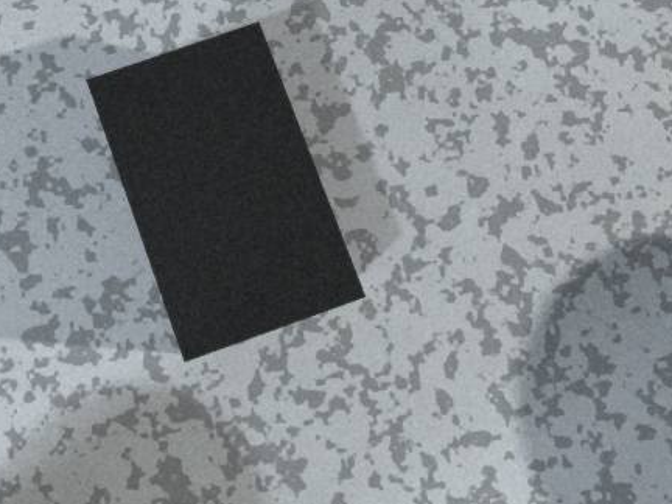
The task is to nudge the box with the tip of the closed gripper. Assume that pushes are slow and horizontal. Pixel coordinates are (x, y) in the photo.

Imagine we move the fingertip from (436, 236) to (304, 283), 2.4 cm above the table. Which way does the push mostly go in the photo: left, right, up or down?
left

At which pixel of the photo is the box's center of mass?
(218, 198)

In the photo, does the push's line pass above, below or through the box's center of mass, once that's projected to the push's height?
Below it

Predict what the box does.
It slides, and turns clockwise by about 20° (seen from above).
